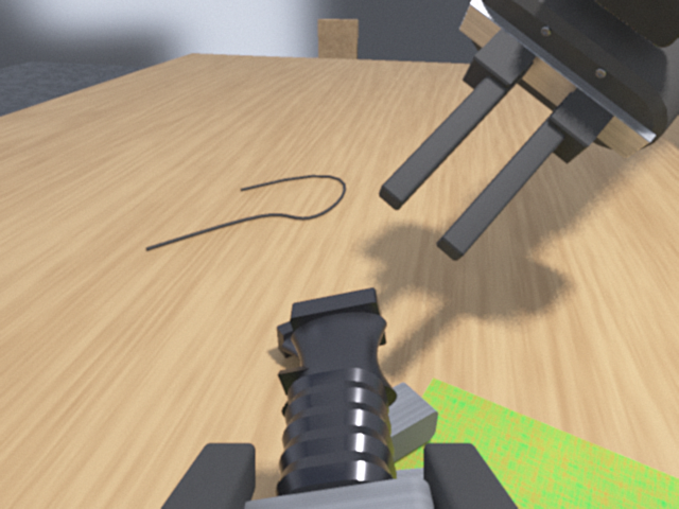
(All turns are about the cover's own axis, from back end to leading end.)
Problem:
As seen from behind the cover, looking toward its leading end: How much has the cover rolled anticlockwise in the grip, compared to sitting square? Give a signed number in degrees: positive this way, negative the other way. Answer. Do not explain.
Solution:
13.4
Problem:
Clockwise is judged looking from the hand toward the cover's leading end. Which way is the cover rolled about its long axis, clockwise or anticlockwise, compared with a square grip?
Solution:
Anticlockwise
